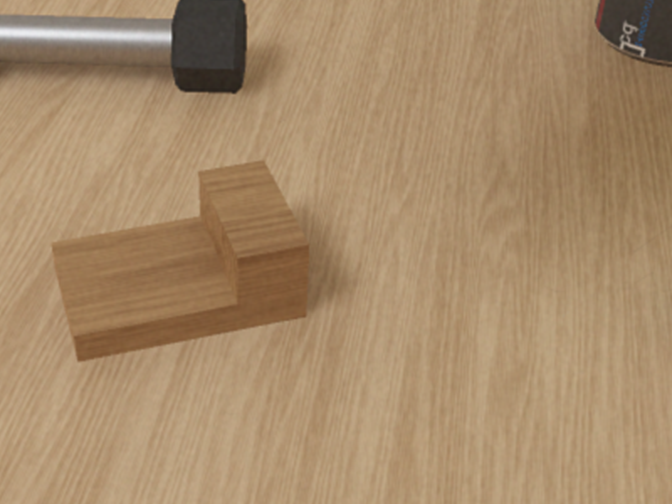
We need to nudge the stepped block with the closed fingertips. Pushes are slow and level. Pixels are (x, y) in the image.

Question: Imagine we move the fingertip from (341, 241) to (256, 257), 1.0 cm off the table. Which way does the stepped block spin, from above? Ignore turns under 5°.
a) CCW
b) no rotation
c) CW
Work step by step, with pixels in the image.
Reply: In the image, it goes mostly left.
The center of mass is at (201, 262). Projected to the push's height, it's at (201, 268).
The push's line passes through the center of mass.
Pushing left, through the center of mass, slides it with almost no turn.
Answer: b
